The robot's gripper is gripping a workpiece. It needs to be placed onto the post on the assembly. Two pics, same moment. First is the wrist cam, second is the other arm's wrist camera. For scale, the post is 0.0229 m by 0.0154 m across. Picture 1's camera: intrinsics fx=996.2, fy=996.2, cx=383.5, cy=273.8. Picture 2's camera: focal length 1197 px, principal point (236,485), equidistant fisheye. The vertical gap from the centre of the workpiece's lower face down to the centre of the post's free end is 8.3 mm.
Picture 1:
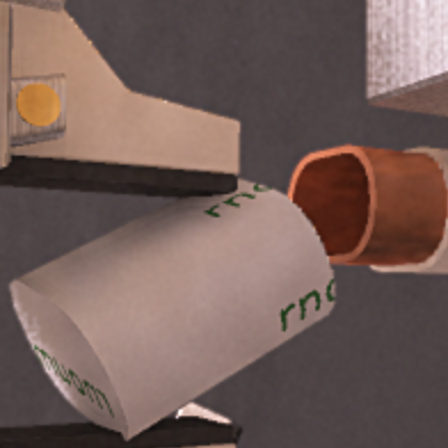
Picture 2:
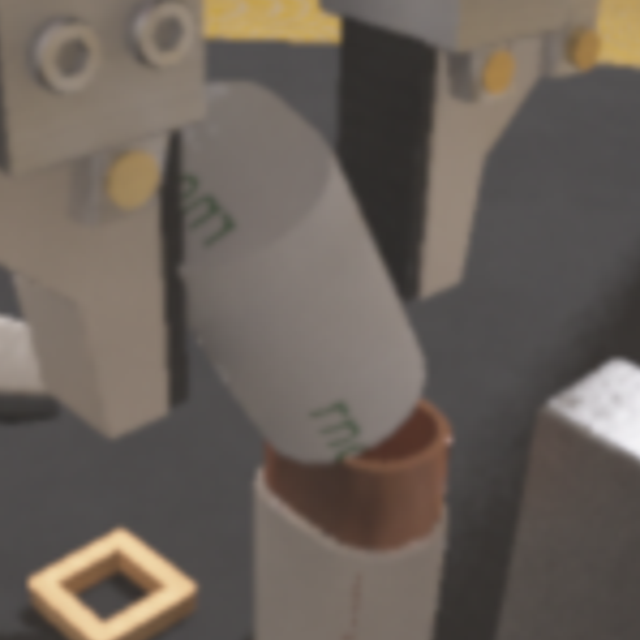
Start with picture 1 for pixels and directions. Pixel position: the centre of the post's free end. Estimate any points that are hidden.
(328,205)
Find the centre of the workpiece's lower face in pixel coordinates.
(272,245)
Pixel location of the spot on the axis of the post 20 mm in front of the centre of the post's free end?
(191,196)
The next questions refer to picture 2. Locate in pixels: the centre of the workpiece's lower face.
(319,365)
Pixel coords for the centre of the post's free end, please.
(356,412)
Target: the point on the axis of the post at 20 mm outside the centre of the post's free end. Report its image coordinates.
(366,255)
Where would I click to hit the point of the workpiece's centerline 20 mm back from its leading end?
(251,243)
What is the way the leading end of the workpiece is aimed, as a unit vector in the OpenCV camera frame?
[0.37, 0.51, 0.77]
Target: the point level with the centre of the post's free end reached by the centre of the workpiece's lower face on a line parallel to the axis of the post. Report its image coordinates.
(317,429)
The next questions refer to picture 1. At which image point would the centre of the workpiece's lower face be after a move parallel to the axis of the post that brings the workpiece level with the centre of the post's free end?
(326,247)
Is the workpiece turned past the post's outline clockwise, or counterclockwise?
clockwise
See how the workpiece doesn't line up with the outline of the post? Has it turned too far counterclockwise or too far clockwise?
clockwise
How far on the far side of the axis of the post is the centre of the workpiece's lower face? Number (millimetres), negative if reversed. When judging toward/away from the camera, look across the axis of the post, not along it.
0
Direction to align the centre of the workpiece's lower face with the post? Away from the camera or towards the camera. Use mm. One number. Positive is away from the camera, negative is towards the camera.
0
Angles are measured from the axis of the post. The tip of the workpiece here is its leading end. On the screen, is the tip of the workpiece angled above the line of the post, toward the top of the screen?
Yes
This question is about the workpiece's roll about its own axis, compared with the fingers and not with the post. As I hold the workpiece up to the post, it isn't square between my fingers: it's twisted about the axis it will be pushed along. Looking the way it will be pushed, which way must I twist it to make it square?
Counterclockwise
